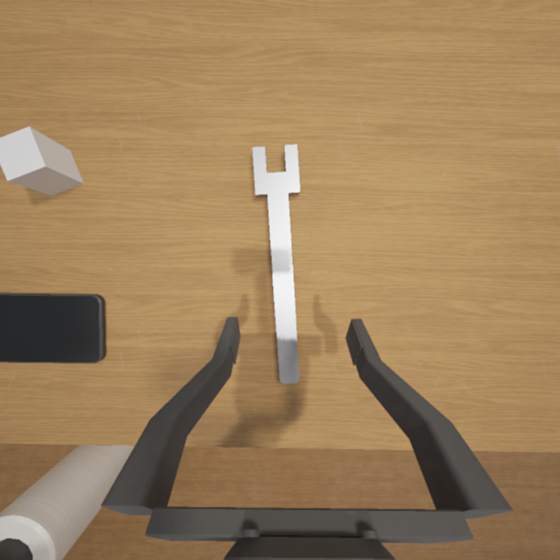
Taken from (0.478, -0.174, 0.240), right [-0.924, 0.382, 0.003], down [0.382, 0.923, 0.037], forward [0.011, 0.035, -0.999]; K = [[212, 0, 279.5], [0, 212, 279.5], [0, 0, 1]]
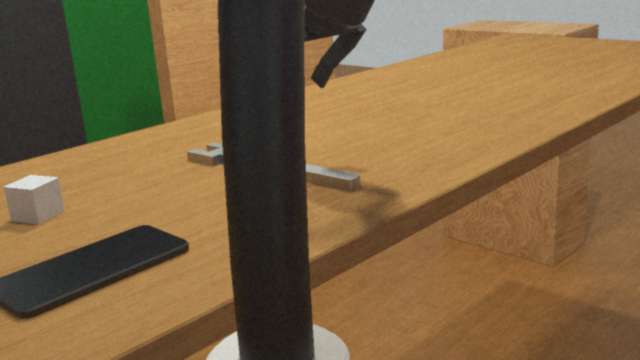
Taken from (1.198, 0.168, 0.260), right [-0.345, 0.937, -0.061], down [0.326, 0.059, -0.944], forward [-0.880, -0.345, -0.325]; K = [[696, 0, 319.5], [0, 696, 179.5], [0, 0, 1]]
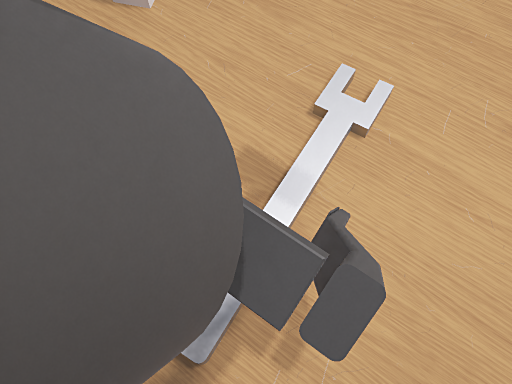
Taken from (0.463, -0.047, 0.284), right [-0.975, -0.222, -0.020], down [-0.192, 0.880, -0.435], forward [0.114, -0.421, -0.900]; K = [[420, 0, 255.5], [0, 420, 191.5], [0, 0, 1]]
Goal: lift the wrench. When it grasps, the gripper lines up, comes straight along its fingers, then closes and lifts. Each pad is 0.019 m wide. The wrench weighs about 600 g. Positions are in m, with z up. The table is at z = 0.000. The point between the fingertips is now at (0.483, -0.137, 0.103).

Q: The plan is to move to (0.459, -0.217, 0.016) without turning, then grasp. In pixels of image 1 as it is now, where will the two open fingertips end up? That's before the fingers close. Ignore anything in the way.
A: (246, 227) and (314, 228)

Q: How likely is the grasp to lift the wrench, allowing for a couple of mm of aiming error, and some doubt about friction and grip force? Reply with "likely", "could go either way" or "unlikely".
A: could go either way
